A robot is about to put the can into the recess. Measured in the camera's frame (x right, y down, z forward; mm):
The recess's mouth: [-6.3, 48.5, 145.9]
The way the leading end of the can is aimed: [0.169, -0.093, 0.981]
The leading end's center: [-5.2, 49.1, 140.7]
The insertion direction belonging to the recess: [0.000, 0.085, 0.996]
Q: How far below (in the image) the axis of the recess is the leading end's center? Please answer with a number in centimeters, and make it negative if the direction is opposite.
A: +0.10
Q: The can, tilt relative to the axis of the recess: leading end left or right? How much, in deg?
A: Right, 10°
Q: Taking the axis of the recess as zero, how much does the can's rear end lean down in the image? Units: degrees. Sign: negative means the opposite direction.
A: +10
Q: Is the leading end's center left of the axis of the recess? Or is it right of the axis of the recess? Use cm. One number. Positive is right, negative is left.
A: +0.12
